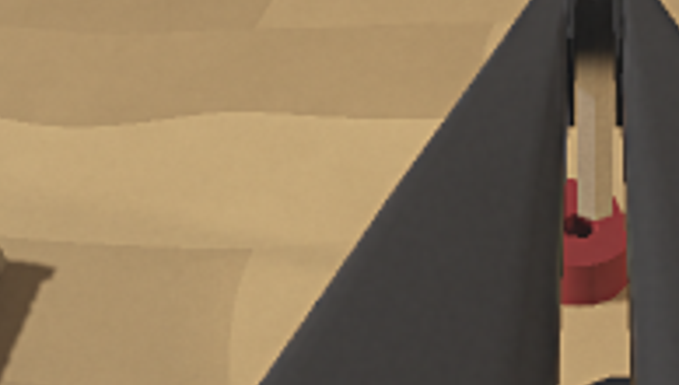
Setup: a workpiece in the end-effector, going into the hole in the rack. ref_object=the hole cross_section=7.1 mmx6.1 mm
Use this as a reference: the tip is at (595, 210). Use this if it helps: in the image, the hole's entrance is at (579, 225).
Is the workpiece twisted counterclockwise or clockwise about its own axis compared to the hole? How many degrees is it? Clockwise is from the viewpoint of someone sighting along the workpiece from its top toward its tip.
Hard to tell from this view: somewhere between 33.0° clockwise and 1.0° counterclockwise. I'd look again from closer, or from another side.

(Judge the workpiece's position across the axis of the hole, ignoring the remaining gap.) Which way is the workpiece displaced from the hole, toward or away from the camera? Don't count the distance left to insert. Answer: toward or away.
toward

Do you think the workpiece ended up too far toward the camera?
Yes
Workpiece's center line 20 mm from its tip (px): (595, 115)
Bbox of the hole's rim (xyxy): [560, 213, 598, 237]
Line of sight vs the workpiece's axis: 49.1°
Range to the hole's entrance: 19.4 cm

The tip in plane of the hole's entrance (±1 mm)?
No
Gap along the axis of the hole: 0.0082 m
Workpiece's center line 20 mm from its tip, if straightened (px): (595, 115)
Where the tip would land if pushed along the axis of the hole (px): (595, 245)
